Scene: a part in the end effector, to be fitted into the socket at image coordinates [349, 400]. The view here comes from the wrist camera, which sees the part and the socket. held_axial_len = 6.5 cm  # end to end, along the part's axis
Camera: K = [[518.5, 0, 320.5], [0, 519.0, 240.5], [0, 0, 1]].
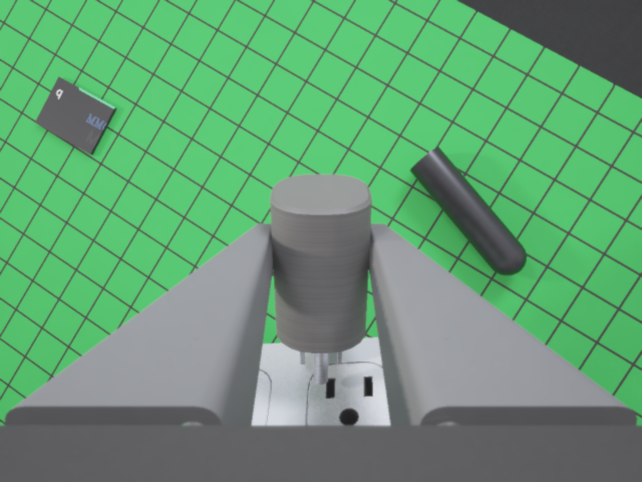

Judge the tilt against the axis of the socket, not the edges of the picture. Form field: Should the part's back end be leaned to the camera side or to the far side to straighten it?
The back end should be leaned 12° to the camera side.

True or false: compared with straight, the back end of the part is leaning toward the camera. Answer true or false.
false

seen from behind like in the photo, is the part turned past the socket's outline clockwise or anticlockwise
anticlockwise

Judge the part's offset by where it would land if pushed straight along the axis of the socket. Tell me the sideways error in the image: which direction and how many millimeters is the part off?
Left, 6.8 mm

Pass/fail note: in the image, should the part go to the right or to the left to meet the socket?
To the right

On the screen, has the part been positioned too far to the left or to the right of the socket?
It has been positioned too far to the left.

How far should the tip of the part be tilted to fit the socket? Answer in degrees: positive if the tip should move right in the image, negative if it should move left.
+11°

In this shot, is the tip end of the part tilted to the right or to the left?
It's tilted to the left.

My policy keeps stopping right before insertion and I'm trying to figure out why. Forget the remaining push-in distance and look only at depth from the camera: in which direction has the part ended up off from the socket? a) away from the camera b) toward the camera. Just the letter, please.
a

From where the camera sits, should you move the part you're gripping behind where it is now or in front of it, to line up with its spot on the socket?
In front
